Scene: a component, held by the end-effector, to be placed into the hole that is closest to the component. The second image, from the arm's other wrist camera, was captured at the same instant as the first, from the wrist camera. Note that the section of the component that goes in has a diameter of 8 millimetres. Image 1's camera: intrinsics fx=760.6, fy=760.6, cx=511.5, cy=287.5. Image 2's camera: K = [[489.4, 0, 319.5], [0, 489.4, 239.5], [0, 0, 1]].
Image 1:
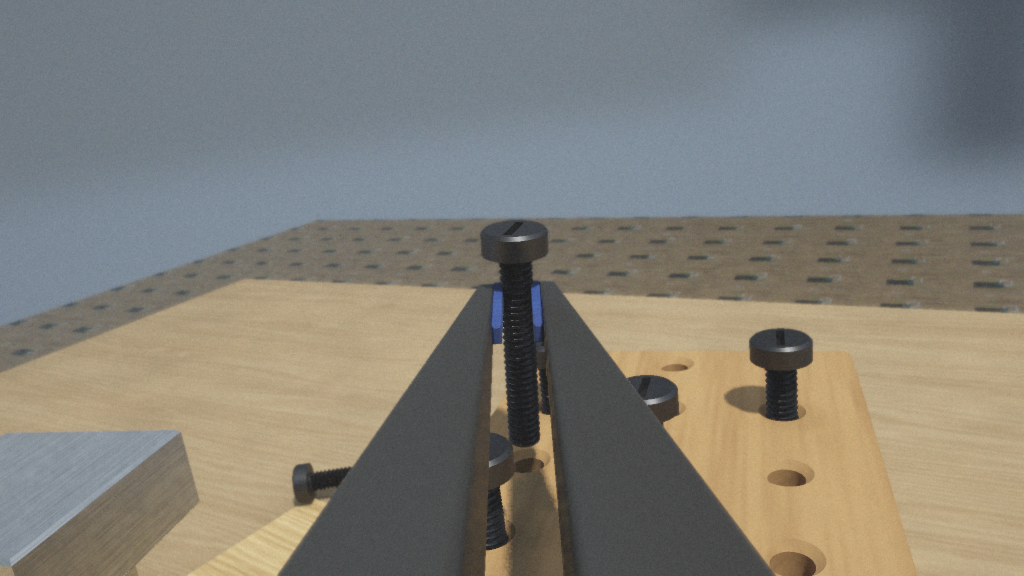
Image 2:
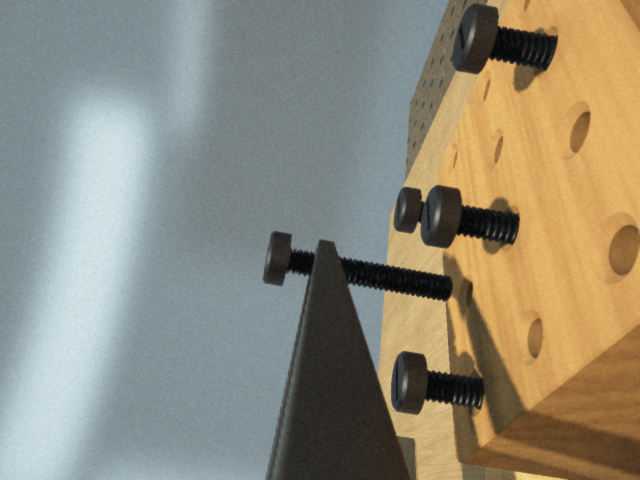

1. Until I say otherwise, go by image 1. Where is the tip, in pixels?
[524, 439]
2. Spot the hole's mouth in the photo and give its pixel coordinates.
[527, 460]
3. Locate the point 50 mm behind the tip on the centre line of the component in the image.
[514, 247]
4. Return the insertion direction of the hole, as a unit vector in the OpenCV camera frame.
[0.12, 0.95, 0.28]
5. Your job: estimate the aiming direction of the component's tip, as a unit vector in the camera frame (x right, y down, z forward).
[0.05, 0.94, 0.35]
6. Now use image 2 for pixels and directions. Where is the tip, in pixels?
[447, 288]
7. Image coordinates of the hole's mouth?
[465, 294]
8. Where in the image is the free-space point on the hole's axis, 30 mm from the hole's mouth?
[365, 277]
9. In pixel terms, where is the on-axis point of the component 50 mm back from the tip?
[282, 259]
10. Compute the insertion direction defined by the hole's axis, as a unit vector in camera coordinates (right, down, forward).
[0.99, 0.16, 0.03]
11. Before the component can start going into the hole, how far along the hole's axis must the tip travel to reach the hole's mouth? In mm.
5.2 mm
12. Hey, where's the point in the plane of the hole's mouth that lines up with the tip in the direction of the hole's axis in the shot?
[464, 291]
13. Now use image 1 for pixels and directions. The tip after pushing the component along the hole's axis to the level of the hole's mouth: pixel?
[527, 458]
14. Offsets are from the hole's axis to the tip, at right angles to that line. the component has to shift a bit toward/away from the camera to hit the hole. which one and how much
toward, 1.0 mm
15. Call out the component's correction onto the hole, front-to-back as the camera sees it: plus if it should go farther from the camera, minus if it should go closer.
-1.0 mm
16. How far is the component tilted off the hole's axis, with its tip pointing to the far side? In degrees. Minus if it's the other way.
4
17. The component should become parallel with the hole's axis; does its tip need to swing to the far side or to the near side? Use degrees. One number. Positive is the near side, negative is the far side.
4
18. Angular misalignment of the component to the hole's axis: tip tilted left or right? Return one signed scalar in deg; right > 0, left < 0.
-4
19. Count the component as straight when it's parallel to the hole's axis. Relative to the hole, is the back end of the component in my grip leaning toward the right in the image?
Yes
